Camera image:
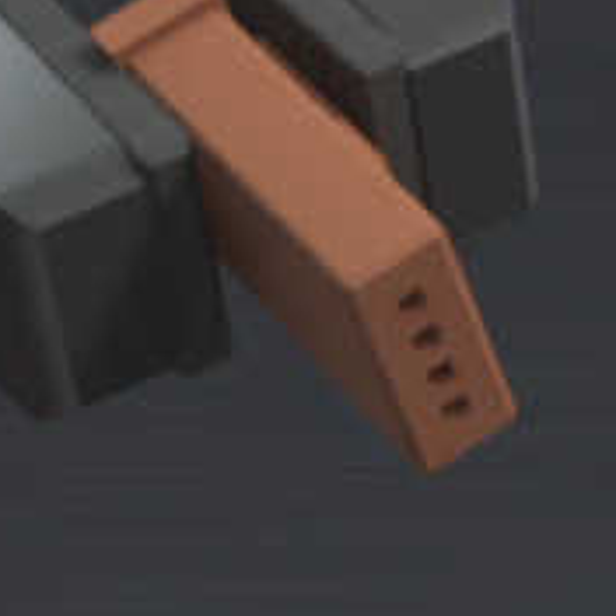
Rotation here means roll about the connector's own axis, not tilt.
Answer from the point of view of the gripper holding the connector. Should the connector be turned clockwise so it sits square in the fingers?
no
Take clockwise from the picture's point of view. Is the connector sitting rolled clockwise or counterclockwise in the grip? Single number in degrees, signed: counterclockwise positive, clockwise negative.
11
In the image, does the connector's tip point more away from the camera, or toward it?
toward
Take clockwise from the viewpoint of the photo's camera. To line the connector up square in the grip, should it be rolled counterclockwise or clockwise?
clockwise
